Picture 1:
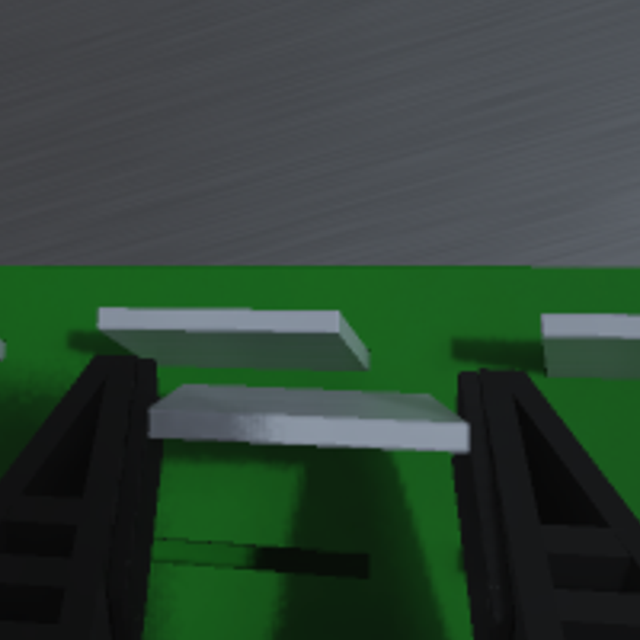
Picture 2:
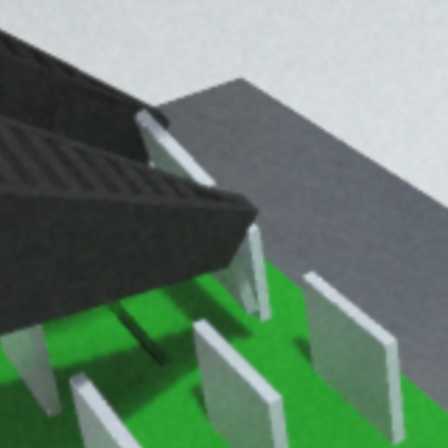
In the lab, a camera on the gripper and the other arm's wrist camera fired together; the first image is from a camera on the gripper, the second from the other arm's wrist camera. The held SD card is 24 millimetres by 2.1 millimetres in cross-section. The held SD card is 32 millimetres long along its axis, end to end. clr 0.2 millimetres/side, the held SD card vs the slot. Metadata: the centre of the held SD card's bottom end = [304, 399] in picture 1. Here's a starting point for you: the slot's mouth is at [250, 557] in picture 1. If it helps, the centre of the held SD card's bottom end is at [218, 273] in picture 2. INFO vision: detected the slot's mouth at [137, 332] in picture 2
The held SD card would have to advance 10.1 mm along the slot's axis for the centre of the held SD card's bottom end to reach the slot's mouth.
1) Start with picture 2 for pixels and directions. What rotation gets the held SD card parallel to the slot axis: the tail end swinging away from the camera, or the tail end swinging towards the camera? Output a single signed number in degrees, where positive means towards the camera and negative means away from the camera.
-14
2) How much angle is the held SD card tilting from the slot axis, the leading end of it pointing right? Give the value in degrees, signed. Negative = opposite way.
8
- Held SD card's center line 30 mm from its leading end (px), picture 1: [304, 428]
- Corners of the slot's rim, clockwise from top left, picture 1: [138, 536], [370, 553], [370, 579], [137, 561]
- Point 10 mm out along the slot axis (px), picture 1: [227, 550]
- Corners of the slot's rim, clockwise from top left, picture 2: [105, 304], [117, 300], [172, 361], [160, 367]
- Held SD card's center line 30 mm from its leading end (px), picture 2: [176, 155]
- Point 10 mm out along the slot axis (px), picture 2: [128, 286]
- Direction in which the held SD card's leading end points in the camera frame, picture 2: [0.13, 0.74, 0.66]
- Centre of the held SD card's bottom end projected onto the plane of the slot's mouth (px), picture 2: [225, 319]
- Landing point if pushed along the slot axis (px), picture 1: [322, 415]
